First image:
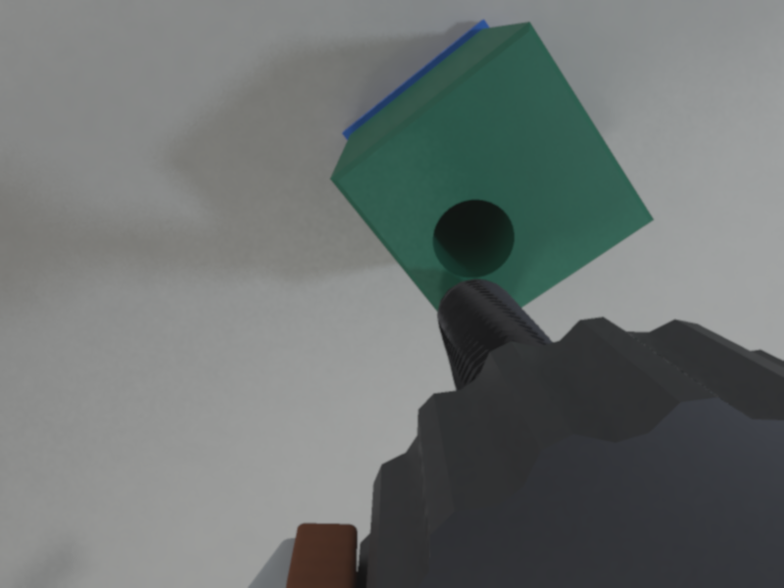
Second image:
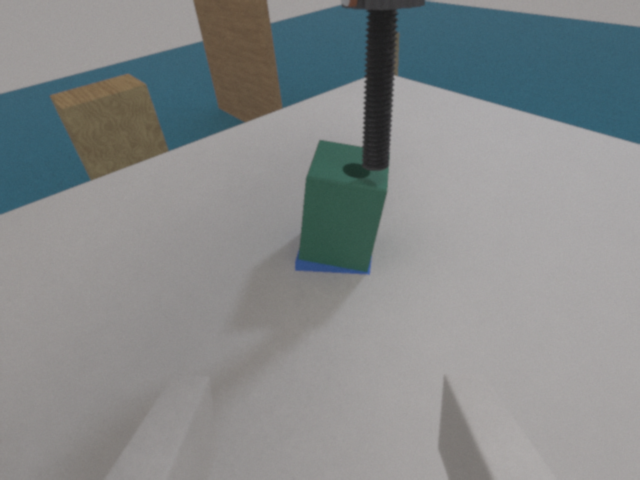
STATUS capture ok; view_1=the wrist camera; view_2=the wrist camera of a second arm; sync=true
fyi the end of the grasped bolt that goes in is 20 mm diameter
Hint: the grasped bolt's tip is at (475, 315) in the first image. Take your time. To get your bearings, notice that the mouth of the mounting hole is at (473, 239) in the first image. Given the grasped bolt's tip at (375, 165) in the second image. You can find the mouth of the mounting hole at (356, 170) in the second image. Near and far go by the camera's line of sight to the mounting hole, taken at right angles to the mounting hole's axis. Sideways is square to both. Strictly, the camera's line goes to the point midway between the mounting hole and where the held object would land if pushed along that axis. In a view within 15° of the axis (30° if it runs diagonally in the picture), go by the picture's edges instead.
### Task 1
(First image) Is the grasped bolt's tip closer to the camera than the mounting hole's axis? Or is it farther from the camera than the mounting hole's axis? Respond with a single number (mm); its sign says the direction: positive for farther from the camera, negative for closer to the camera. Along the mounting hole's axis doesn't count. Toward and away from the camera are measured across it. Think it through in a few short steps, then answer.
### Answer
The first image: leading end at (475, 315), mounting hole at (473, 239)
The second image: leading end at (375, 165), mounting hole at (356, 170)
Let g be the gap along the axis, d the offset away from the first image's camera, and s the offset to the right in the first image
s ≈ -5.9 mm
In the first image it looks 18.0 mm out along the axis: 0.32 g + 0.95 d + 0.05 s = 18.0
In the second image it looks 5.5 mm out along the axis: 0.86 g - 0.15 d + 0.49 s = 5.5
Solving: g = 12.4 mm, d = 15.1 mm
Answer: 15.1

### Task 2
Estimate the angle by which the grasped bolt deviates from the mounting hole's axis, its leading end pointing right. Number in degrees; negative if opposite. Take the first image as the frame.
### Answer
-4

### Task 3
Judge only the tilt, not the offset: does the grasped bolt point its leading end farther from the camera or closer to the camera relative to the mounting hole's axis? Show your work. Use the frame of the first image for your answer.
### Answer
If it were straight, the grasped bolt would be seen about 25° from end-on
It's seen about 15° from end-on
Its back end leans 25 - 15 = 10° closer to the camera, so its leading end points farther from the camera
Answer: Farther

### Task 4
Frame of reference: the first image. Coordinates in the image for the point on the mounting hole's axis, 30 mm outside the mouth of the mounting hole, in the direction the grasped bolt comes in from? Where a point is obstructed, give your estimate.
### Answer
(490, 280)

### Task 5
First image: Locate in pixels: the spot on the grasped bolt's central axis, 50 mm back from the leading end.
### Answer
(512, 382)

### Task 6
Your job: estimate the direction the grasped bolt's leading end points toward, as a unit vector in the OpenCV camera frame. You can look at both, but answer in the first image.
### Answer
[0.00, -0.20, 0.98]

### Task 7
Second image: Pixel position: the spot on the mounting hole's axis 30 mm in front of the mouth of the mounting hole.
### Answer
(362, 134)

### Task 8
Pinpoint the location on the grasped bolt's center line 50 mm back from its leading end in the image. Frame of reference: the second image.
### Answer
(378, 94)

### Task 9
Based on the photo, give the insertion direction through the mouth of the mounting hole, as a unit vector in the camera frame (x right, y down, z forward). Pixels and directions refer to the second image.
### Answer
[-0.10, 0.75, 0.65]

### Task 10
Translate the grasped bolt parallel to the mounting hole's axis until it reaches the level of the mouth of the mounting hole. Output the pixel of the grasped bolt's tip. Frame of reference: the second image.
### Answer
(372, 180)

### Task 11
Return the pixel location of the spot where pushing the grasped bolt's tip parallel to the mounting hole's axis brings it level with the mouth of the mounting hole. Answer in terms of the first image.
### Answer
(469, 297)

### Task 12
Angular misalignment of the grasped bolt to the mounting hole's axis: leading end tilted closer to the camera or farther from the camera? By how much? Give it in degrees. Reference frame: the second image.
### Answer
Closer, 6°

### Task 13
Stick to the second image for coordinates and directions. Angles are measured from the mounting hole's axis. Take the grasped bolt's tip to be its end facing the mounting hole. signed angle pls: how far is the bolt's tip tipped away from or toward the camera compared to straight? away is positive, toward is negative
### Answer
-6°
